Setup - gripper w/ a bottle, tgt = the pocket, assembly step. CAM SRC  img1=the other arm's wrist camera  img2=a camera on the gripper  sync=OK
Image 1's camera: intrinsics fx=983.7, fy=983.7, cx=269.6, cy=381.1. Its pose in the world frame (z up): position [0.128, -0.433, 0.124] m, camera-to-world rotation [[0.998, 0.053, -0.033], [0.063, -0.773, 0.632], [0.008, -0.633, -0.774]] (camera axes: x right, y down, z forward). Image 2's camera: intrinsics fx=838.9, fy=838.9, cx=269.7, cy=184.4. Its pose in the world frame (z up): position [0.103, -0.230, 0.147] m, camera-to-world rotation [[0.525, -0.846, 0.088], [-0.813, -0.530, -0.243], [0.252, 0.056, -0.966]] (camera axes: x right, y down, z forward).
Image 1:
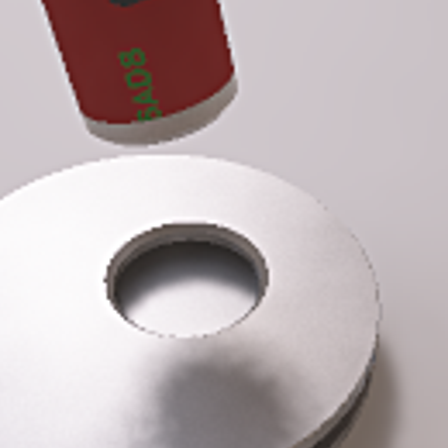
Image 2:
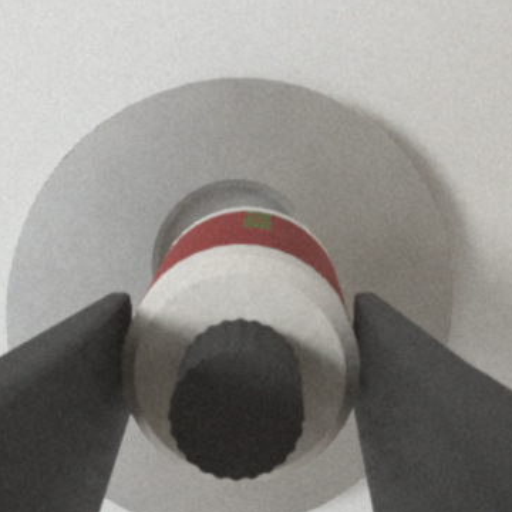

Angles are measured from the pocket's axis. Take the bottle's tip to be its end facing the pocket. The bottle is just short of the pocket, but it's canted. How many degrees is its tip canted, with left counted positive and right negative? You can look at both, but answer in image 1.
-10°

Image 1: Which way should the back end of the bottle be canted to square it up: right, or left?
It should be canted right.

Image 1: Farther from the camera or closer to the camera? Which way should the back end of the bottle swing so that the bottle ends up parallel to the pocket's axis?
Closer

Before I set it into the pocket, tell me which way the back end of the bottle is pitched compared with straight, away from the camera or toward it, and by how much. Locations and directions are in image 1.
Away from the camera by 12°

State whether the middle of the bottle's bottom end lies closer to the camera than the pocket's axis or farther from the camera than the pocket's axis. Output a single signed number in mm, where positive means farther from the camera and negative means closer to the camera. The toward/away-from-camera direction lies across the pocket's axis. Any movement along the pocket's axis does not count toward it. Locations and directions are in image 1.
6.1
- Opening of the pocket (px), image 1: (186, 276)
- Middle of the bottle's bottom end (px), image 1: (163, 112)
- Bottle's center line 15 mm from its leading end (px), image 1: (142, 37)
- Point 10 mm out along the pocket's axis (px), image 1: (184, 243)
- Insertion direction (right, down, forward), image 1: [-0.01, 0.63, 0.77]
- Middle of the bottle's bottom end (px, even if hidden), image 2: (248, 293)
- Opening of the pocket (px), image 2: (235, 262)
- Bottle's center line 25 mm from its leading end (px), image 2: (243, 342)
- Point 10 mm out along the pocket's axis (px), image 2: (245, 269)
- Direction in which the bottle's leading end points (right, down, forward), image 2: [0.00, -0.15, 0.99]
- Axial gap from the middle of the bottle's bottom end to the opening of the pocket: 39.2 mm
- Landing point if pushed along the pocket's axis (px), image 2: (206, 260)
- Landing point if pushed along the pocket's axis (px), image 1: (176, 258)

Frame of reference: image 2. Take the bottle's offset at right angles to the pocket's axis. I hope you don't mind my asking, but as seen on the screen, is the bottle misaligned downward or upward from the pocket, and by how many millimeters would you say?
Upward, 0.7 mm

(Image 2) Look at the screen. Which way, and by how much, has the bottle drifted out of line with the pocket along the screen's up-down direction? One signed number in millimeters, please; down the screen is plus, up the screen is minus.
-0.7 mm
